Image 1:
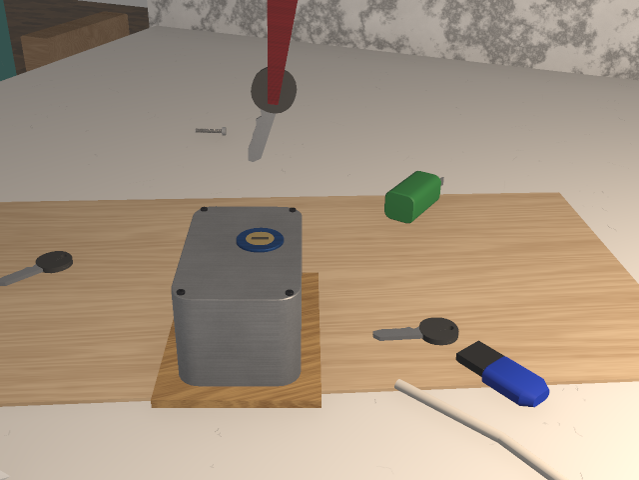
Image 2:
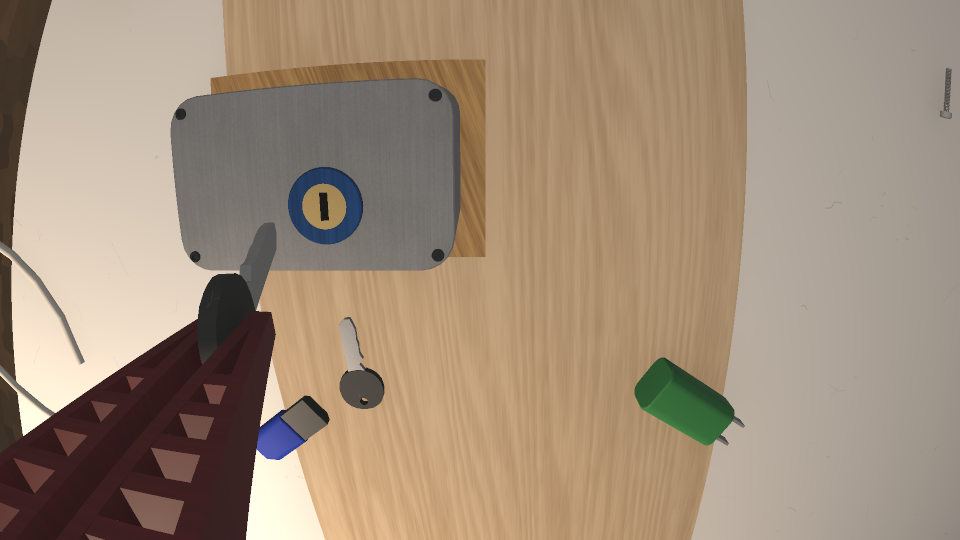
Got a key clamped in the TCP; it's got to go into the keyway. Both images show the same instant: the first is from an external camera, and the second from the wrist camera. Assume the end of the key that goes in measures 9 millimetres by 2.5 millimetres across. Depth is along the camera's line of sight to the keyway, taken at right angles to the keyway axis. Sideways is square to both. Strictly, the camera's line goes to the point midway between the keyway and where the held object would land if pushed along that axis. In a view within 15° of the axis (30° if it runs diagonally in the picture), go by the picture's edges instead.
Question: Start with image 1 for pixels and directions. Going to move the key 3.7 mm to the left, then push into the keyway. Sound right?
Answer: Not yet. That move goes the wrong way. Swing the key's tail end 19.1° to the left and 5.7° nearer to the camera, pivoting on its tip. Shift the key 3.7 mm to the right. Then slide it straight in.
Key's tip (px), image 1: [250, 160]
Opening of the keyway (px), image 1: [259, 238]
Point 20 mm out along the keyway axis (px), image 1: [259, 204]
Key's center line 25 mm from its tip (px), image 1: [266, 113]
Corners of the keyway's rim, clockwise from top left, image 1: [251, 237], [268, 237], [268, 239], [251, 239]
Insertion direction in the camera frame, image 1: [-0.02, 0.88, 0.47]
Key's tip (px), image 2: [270, 227]
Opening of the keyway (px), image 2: [324, 206]
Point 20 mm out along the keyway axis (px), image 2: [304, 220]
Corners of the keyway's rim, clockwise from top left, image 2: [319, 192], [327, 192], [329, 220], [320, 220]
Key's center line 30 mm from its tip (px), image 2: [239, 309]
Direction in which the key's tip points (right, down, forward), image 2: [-0.12, -0.59, 0.80]
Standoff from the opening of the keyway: 44.2 mm
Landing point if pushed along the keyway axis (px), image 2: [322, 195]
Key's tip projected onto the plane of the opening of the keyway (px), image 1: [252, 238]
